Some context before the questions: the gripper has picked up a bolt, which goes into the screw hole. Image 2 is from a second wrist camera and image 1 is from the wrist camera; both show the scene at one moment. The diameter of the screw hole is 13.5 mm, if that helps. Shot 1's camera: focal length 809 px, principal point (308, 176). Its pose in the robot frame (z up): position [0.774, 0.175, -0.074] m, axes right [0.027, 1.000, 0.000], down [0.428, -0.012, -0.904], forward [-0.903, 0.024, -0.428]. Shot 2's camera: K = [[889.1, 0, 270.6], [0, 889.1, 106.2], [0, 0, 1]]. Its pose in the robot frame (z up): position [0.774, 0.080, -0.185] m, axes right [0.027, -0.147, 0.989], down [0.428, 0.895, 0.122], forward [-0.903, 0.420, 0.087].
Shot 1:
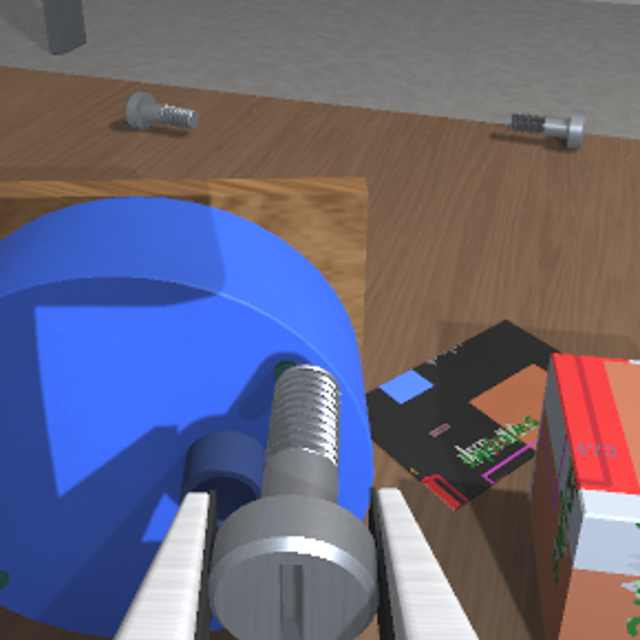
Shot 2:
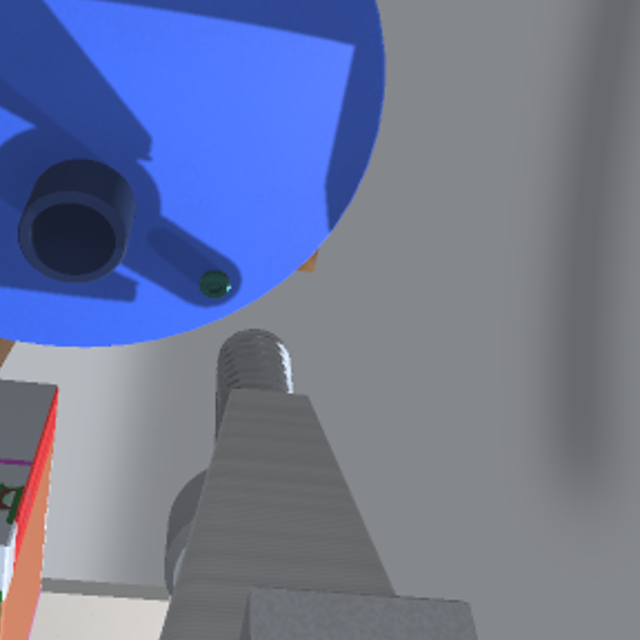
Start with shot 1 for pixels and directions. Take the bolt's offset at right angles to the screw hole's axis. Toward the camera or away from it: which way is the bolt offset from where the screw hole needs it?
Toward
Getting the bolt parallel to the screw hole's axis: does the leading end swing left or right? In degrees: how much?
left, 4.2 degrees
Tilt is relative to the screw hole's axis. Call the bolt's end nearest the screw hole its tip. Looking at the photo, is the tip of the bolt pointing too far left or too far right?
It's pointing too far right.
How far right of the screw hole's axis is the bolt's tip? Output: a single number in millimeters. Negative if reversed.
15.1
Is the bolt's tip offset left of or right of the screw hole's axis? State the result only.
right
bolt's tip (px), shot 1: (307, 389)
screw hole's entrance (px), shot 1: (223, 501)
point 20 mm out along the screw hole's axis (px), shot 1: (215, 591)
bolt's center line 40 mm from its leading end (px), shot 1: (292, 589)
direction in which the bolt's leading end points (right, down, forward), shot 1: [0.05, -0.43, 0.90]
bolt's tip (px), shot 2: (253, 357)
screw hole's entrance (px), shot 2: (72, 239)
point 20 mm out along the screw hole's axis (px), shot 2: (46, 322)
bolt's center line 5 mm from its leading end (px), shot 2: (254, 377)
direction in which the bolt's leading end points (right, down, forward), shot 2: [-0.03, -0.36, 0.93]
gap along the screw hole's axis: 3.6 mm
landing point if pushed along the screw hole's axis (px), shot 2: (253, 342)
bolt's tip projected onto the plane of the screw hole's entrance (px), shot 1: (307, 375)
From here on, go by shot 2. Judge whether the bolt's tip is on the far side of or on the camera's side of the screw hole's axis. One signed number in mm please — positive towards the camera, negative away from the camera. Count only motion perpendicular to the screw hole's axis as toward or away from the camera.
-16.5
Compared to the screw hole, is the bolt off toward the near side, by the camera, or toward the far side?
Toward the far side, 16.5 mm.
